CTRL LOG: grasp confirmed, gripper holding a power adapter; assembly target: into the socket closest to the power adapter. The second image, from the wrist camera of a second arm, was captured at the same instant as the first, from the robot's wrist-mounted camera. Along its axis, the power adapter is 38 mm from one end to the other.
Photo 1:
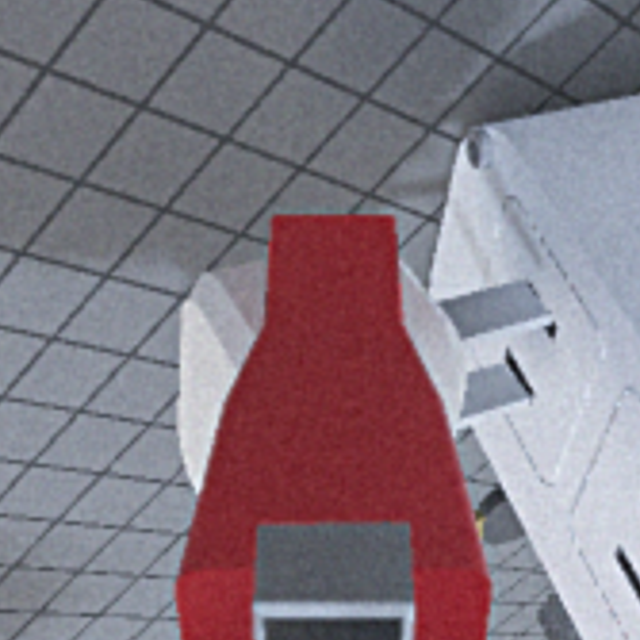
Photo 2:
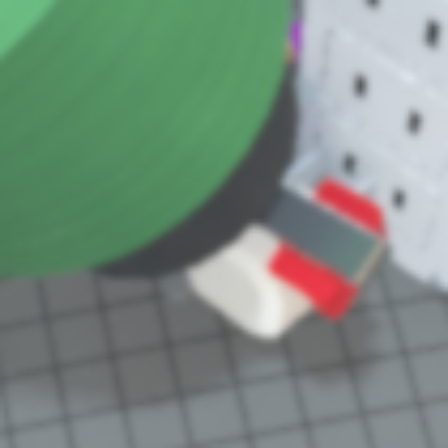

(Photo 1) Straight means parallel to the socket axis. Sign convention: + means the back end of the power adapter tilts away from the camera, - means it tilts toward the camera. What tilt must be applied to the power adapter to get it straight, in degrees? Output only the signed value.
+6.4
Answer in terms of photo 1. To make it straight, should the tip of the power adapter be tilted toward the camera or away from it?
The tip should be tilted 6.4° toward the camera.
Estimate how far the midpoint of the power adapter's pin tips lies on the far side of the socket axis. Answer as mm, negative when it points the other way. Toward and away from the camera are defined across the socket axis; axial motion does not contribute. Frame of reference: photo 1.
-4.9
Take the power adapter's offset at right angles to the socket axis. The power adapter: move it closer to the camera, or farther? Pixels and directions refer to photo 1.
Farther
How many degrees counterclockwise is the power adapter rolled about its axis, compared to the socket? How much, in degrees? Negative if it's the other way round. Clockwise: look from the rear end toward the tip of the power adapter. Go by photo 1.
9.0
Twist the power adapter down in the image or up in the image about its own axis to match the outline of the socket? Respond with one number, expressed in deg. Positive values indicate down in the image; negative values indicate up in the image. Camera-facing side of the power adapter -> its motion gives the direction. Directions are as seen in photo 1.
9.0
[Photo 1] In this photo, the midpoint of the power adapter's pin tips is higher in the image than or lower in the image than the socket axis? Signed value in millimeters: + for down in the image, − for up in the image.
-0.1
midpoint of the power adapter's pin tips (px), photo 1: (527, 343)
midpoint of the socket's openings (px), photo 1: (529, 344)
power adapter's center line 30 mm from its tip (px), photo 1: (289, 412)
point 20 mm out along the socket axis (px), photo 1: (372, 384)
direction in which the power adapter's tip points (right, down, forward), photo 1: [0.89, -0.19, 0.42]
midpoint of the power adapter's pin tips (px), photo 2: (351, 170)
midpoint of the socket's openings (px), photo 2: (373, 181)
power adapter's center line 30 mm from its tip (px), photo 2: (245, 252)
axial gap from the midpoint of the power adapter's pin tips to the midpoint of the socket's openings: 2.4 mm
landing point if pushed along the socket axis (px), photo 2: (358, 163)
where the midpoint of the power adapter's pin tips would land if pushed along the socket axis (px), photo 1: (546, 338)
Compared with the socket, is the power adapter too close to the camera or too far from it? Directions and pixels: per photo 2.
Too close
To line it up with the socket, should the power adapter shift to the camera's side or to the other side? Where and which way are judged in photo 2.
the other side
